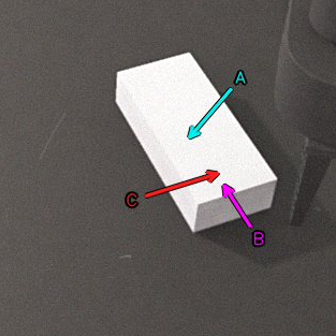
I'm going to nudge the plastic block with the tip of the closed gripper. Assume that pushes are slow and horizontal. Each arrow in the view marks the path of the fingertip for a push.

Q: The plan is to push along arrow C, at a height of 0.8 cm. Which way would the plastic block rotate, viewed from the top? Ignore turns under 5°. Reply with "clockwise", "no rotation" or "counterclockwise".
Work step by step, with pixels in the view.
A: The push goes from (146, 195) to (216, 173).
In the view, it goes mostly right.
The center of mass is at (191, 137). Projected to the push's height, it's at (190, 143).
The push's line passes below the center of mass.
Pushing right, below the center of mass, turns it counterclockwise.
Answer: counterclockwise
